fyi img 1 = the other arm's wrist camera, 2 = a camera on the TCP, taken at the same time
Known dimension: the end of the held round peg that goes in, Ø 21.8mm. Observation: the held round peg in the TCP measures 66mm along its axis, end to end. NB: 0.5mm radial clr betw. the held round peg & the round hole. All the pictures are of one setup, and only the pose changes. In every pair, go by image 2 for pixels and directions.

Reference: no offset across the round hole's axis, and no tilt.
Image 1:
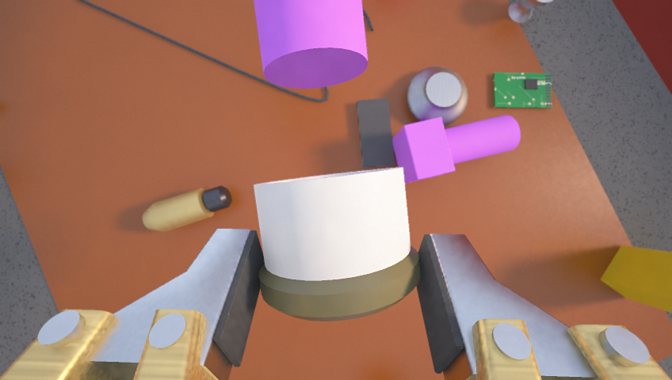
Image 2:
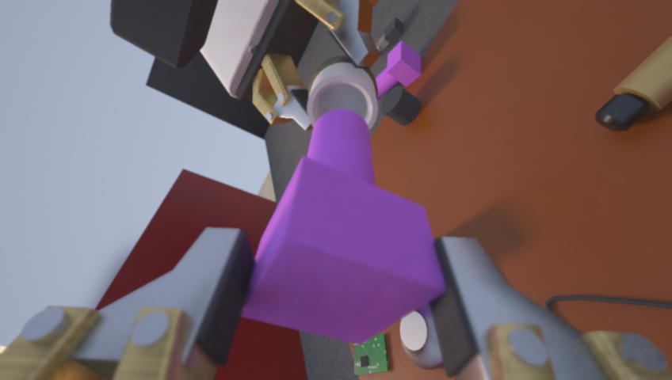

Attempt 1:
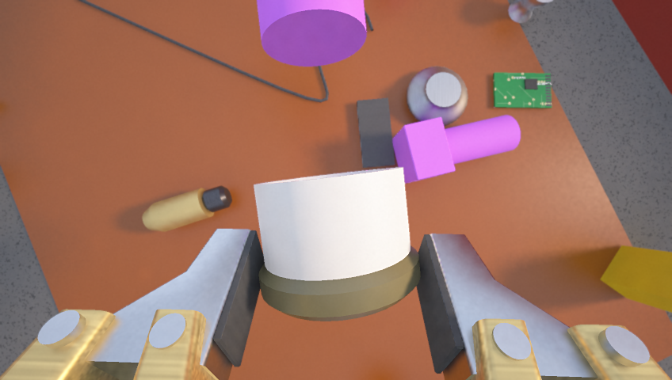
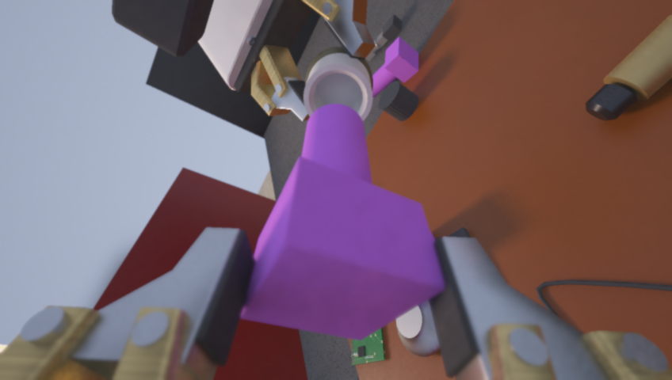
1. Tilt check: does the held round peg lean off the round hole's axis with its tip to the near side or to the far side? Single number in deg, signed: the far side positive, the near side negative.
-2

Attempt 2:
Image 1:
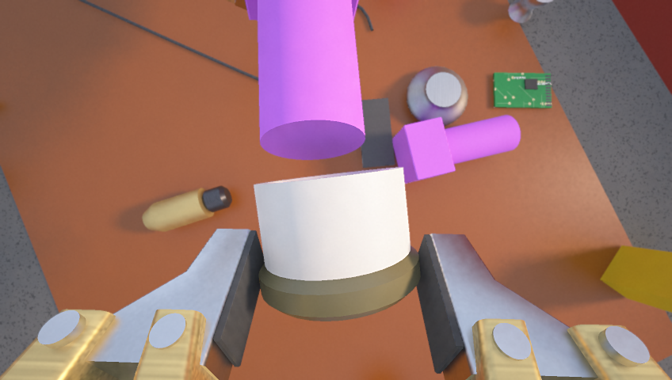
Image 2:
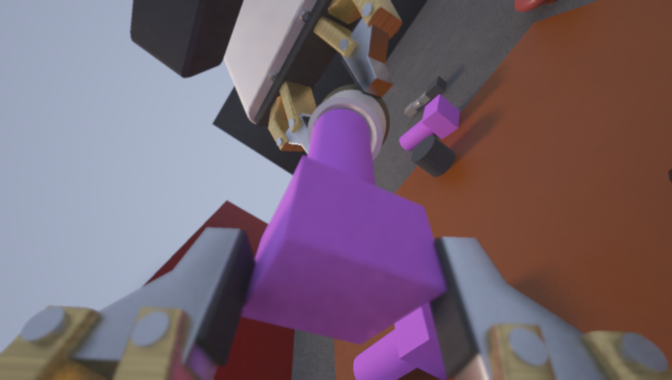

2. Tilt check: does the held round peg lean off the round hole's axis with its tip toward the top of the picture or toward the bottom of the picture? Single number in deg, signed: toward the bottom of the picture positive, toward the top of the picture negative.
-11
